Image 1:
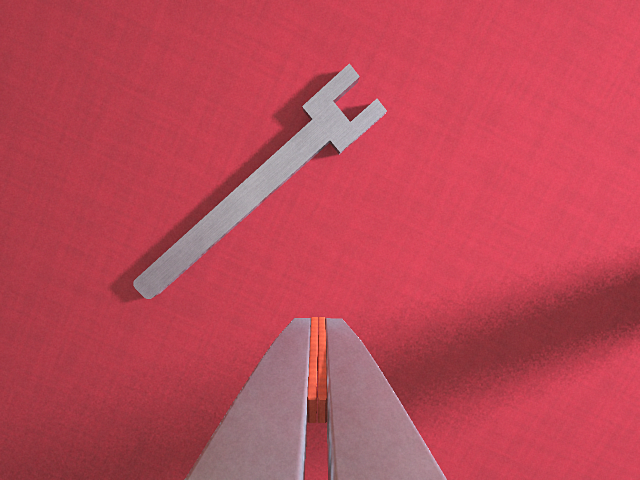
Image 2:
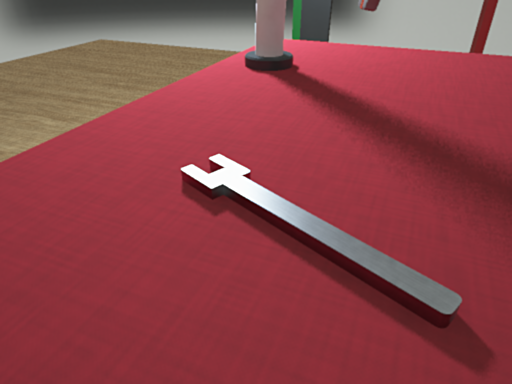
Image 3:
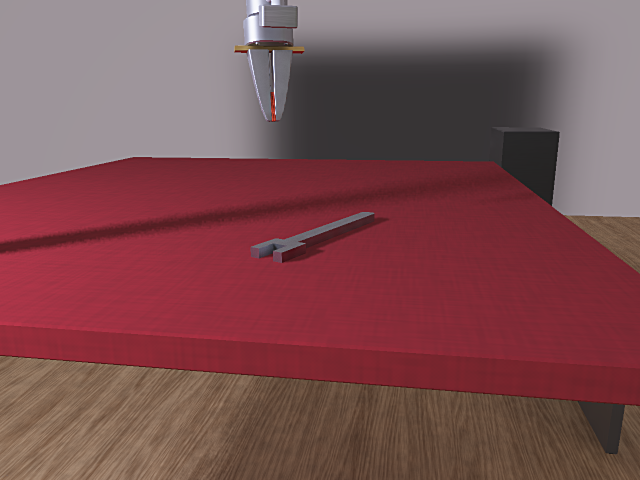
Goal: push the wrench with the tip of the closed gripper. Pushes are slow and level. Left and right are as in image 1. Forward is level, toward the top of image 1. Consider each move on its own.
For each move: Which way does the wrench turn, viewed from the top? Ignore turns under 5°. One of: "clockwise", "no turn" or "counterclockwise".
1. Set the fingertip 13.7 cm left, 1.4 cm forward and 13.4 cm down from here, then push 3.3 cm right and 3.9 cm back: counterclockwise
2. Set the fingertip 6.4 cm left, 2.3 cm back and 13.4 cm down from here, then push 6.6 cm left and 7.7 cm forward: clockwise
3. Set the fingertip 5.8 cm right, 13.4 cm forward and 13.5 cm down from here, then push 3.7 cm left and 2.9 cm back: no turn
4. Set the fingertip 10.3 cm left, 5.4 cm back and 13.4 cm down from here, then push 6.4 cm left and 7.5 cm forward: clockwise
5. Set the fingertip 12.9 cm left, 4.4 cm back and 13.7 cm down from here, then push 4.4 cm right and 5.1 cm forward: no turn
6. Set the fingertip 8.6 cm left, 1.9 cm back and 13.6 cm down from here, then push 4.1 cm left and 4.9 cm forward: clockwise
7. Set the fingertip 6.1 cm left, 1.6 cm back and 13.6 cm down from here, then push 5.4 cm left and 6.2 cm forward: clockwise
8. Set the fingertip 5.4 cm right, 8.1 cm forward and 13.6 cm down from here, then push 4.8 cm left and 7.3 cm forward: counterclockwise
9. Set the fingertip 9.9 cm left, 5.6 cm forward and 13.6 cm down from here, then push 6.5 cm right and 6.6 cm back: counterclockwise
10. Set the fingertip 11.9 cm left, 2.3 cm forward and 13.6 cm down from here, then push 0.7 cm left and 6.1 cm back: counterclockwise
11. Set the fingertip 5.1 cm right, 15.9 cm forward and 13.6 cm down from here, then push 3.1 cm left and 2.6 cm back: no turn
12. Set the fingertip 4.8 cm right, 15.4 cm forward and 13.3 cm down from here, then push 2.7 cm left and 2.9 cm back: no turn
